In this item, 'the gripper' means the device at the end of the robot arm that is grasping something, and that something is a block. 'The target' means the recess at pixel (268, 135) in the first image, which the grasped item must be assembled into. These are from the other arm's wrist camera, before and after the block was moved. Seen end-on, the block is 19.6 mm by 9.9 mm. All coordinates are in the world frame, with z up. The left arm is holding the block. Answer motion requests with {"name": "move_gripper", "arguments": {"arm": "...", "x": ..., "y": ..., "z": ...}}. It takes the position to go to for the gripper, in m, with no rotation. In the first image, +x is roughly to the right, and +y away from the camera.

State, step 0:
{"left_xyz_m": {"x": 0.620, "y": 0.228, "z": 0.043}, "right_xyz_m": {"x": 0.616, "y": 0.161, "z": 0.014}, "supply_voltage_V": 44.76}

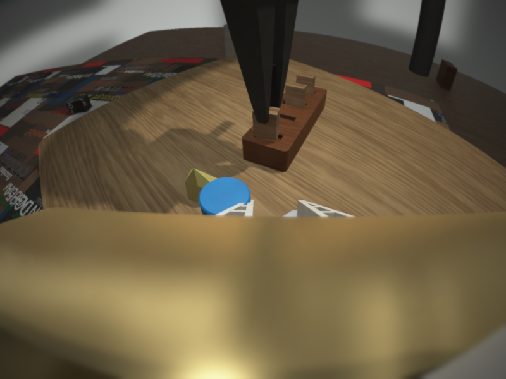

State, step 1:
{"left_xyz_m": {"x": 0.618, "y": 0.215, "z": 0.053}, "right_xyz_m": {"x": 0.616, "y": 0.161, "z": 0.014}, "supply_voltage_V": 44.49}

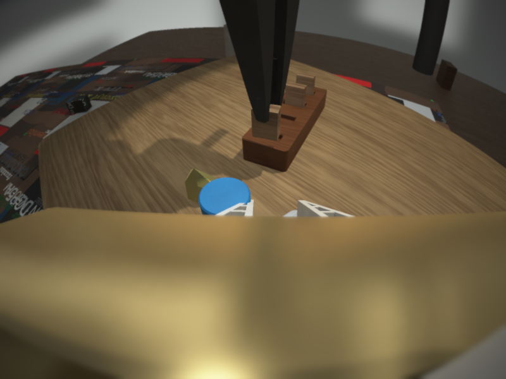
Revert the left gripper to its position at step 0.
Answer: {"name": "move_gripper", "arguments": {"arm": "left", "x": 0.620, "y": 0.228, "z": 0.043}}
